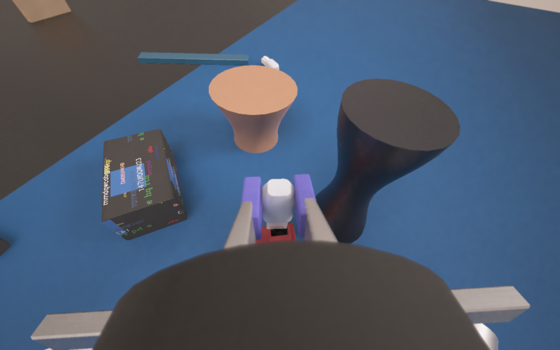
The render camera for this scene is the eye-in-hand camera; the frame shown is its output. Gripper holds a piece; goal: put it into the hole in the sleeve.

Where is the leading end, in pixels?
(276, 223)

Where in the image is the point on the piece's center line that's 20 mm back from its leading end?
(277, 207)

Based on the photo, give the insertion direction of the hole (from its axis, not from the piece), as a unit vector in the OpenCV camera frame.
[0.02, 0.59, 0.80]

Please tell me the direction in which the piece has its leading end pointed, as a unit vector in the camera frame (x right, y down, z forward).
[-0.04, 0.60, 0.80]

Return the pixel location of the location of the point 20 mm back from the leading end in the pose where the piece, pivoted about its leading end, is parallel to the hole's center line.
(275, 207)

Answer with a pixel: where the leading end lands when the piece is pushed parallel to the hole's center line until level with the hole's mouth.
(277, 236)

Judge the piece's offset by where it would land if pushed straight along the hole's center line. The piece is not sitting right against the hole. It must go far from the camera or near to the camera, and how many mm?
Far from the camera, by 4.2 mm.

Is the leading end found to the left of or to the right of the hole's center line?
Left

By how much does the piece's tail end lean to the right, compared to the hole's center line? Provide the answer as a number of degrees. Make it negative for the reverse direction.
+4

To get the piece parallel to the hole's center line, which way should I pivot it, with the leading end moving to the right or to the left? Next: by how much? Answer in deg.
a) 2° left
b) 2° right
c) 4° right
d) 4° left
c

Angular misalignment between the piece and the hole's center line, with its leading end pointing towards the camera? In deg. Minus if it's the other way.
0

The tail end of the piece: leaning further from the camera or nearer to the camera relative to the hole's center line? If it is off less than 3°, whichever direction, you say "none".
none
